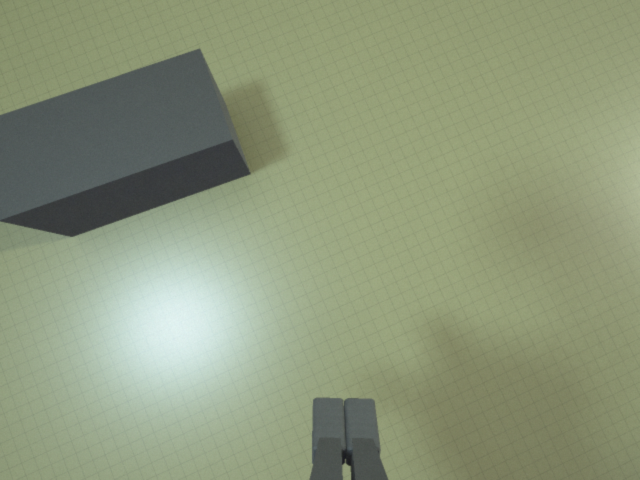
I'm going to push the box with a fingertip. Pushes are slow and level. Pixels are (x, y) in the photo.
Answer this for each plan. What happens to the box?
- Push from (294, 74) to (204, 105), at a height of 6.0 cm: It slides along with almost no turn.
